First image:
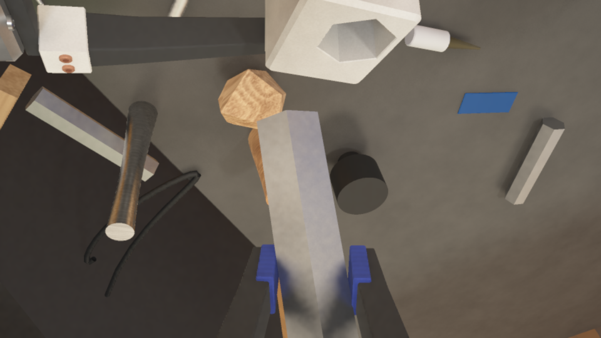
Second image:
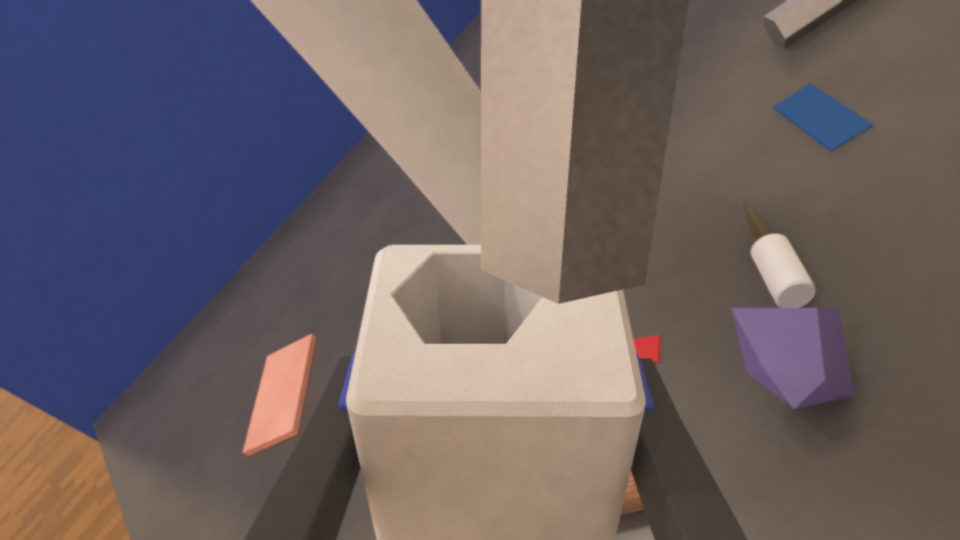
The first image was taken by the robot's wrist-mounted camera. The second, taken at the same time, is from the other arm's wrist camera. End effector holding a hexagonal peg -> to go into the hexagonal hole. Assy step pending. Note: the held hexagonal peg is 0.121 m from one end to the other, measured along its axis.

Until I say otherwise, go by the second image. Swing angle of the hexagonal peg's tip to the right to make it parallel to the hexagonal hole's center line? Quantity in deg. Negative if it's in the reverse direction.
0
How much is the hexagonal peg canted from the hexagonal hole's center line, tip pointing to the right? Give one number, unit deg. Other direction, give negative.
0
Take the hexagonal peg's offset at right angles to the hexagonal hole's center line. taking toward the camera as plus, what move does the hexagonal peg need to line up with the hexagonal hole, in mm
-23 mm
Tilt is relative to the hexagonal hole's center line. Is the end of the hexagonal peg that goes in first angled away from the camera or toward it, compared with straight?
toward
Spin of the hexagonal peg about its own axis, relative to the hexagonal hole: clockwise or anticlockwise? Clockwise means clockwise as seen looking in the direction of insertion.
Anticlockwise
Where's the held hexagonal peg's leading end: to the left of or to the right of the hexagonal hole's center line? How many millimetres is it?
16 mm right
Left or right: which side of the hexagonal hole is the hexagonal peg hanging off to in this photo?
right
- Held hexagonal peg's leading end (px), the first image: [288, 122]
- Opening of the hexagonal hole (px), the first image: [356, 42]
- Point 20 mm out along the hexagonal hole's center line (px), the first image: [359, 89]
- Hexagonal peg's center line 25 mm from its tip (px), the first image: [298, 185]
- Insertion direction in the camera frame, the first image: [-0.03, -0.95, 0.30]
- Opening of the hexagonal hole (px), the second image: [467, 294]
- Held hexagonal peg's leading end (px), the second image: [564, 252]
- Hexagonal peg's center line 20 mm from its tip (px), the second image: [574, 123]
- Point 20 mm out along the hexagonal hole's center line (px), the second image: [464, 214]
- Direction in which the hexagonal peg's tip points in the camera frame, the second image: [0.00, 0.85, 0.53]
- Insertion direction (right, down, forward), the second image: [0.01, 0.76, 0.65]
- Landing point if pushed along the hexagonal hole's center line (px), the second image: [553, 384]
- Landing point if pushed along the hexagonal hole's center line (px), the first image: [286, 54]
